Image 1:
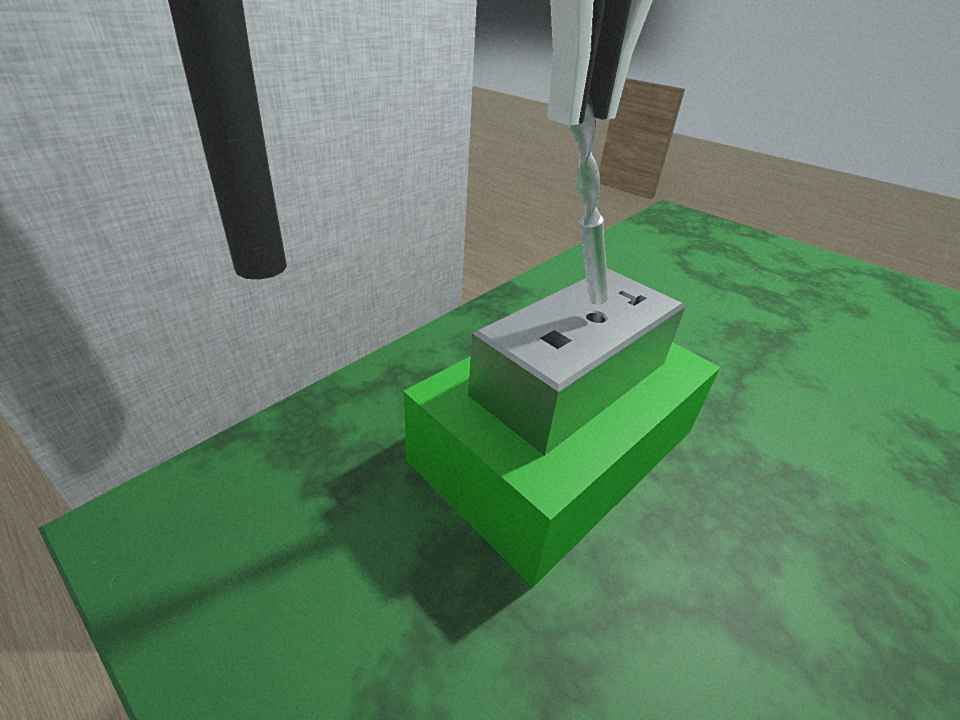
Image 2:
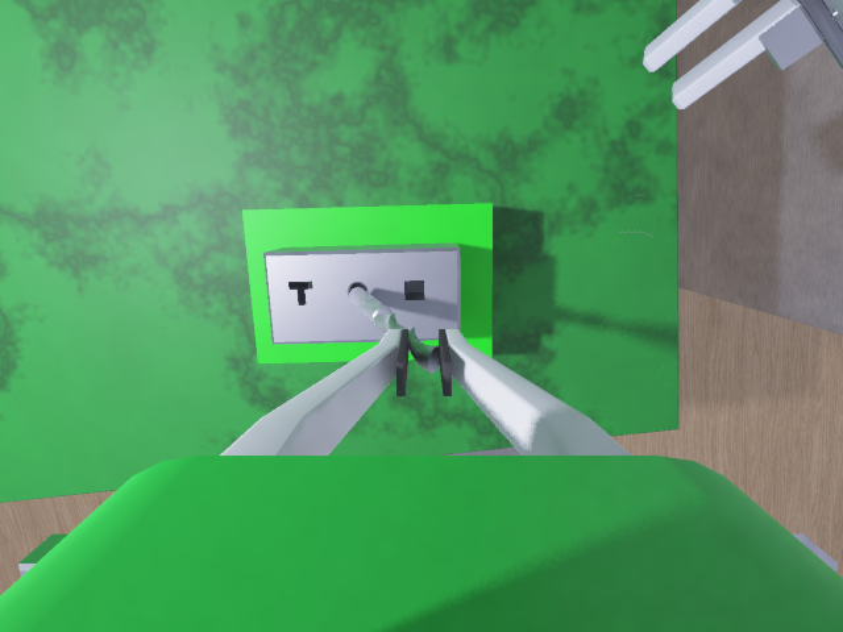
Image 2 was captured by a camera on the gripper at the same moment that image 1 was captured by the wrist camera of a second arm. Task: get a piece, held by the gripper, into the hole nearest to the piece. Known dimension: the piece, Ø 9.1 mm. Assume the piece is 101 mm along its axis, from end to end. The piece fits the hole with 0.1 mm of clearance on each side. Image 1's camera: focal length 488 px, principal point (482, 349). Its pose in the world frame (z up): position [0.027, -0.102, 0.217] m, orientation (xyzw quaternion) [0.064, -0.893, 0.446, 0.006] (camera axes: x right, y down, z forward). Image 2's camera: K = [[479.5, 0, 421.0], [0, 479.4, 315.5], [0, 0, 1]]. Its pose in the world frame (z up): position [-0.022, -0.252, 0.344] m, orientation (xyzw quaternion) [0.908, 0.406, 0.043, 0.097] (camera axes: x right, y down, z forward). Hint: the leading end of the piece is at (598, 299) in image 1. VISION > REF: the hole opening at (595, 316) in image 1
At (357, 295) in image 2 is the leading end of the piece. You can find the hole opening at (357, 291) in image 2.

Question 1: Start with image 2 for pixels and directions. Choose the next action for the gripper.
Swing the piece's rear end 22 degrees left and 3 degrees up in the image, pivoting on its leading end. Shift the piece 1.0 mm left. Then slide it straight in.
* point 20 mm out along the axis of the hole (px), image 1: (605, 279)
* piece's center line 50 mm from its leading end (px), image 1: (590, 208)
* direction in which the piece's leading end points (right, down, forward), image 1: [0.24, 0.63, 0.74]
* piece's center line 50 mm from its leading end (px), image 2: (386, 320)
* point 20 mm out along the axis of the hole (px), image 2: (352, 298)
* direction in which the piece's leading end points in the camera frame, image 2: [-0.37, -0.24, 0.90]
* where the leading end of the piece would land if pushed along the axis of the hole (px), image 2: (359, 292)
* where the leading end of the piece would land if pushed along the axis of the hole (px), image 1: (594, 317)
